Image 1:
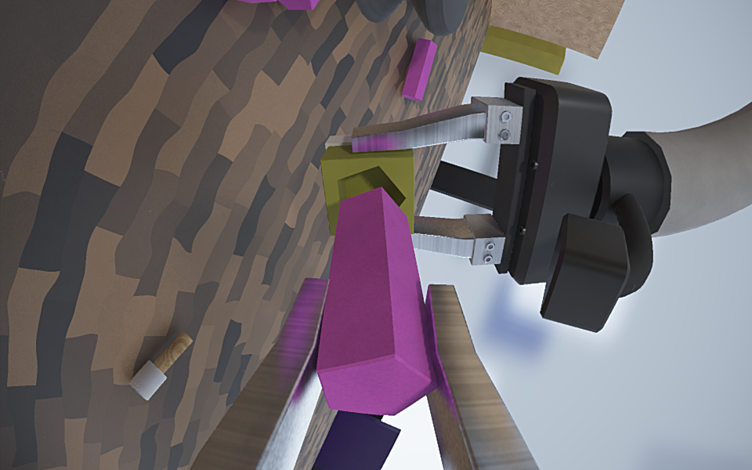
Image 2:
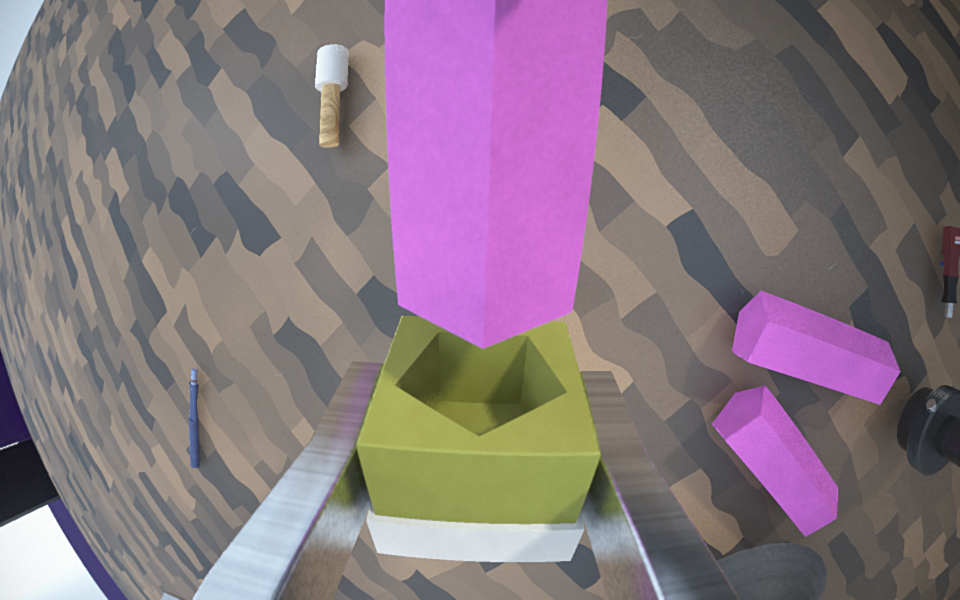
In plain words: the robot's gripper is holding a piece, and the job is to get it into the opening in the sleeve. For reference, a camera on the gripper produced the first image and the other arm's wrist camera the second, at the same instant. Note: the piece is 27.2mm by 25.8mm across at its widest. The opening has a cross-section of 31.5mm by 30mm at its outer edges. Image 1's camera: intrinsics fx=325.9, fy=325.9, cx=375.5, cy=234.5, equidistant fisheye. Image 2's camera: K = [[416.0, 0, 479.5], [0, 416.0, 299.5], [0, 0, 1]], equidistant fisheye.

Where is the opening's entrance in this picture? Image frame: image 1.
(369, 199)
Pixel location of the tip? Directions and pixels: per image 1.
(371, 217)
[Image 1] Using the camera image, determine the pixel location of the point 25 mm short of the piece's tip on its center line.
(372, 254)
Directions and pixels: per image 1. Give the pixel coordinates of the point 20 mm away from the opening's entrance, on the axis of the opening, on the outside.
(366, 221)
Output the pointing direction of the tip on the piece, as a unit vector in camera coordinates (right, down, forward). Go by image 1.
[-0.02, -0.54, 0.84]
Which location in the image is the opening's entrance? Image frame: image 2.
(481, 372)
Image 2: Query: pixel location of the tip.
(485, 296)
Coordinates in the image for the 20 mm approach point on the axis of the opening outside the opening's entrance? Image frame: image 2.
(485, 276)
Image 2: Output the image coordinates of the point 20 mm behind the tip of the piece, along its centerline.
(490, 176)
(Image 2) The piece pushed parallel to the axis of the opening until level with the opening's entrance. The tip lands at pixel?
(482, 379)
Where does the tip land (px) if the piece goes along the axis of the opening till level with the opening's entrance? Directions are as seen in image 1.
(373, 198)
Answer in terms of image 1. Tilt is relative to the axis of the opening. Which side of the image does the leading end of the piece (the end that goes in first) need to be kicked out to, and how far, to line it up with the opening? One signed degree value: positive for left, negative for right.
-3°
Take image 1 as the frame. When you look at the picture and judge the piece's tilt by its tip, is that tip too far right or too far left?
The tip is too far left.
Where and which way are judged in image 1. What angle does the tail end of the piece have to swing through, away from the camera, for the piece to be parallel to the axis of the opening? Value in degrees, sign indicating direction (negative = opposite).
0
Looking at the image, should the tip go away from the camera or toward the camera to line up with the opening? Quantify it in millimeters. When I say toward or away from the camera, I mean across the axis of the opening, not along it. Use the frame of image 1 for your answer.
away, 0.5 mm
